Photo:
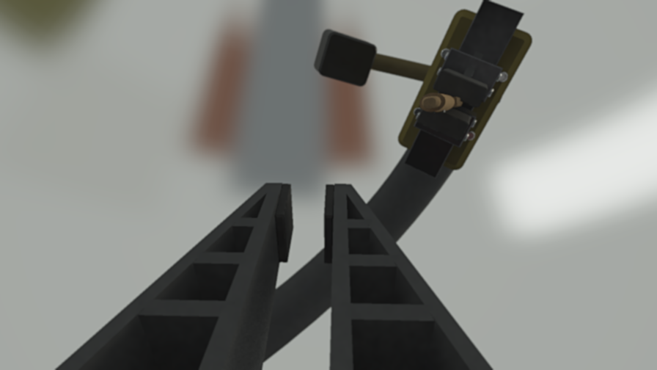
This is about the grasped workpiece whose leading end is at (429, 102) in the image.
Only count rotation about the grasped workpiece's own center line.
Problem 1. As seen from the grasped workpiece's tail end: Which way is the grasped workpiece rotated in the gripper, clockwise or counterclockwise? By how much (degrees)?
31° clockwise
